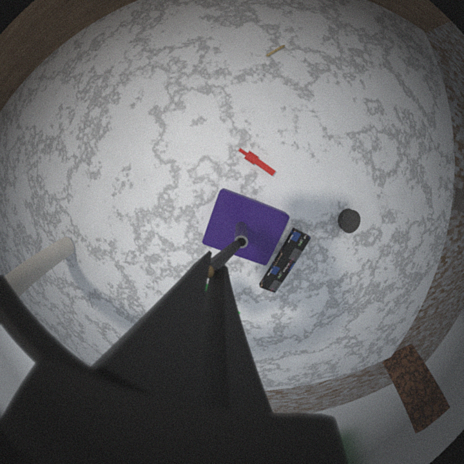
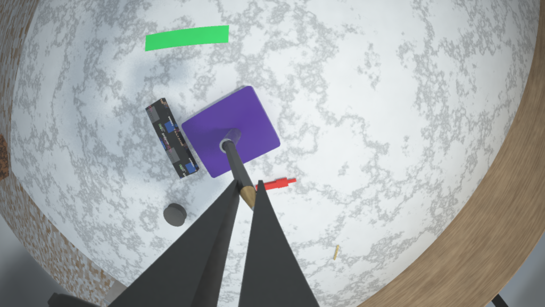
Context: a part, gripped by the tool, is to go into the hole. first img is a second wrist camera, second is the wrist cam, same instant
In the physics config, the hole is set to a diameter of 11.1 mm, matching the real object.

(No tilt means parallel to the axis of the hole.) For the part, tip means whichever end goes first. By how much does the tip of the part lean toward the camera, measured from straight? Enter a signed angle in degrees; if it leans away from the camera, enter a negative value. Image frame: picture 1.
-13°
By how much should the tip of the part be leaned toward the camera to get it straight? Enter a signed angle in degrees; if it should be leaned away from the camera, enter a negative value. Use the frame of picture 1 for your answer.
13°
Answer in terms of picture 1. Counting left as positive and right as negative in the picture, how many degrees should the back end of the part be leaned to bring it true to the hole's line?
-10°
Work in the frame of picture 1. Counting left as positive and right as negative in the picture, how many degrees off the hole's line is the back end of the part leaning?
10°
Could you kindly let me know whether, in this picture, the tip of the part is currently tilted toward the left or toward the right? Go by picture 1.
The tip is tilted toward the right.
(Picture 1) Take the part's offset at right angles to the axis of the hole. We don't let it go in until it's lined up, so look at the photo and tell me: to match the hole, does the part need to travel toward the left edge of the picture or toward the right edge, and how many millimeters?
Toward the right edge, 6 mm
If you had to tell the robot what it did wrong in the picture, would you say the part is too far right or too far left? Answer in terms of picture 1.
I'd say it's too far left.
